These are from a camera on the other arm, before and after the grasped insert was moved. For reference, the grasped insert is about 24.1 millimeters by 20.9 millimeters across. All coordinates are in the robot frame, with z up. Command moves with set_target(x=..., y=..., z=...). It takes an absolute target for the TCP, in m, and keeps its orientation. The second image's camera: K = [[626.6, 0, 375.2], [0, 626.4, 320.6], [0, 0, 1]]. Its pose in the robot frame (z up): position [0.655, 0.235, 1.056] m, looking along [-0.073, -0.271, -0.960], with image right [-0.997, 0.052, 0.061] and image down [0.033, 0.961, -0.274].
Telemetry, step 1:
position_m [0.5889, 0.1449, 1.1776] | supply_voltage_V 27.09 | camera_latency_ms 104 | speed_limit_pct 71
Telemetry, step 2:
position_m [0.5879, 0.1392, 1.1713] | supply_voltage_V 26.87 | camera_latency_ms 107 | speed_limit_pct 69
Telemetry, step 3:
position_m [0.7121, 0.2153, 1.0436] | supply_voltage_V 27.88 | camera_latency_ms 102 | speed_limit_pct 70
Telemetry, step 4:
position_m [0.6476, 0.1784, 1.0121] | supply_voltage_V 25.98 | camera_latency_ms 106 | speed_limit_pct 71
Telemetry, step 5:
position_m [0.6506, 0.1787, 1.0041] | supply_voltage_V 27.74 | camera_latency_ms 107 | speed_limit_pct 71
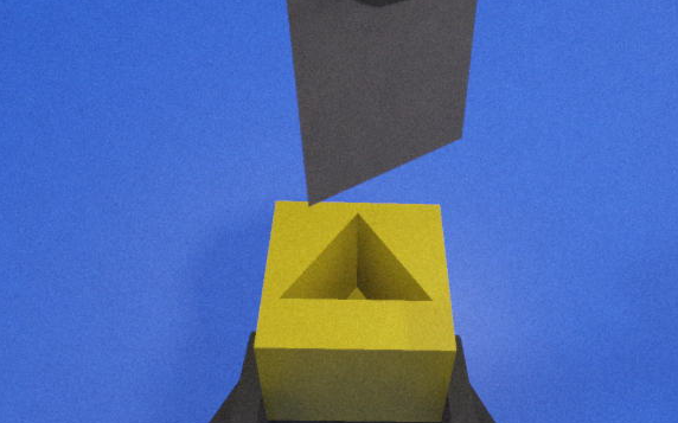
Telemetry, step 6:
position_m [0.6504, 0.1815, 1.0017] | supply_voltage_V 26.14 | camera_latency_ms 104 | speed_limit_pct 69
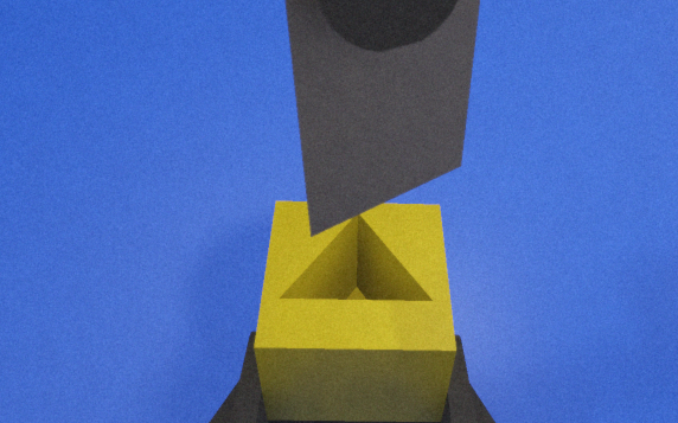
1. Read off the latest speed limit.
69%
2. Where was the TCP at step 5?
[0.6506, 0.1787, 1.0041]
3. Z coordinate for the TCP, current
1.0017
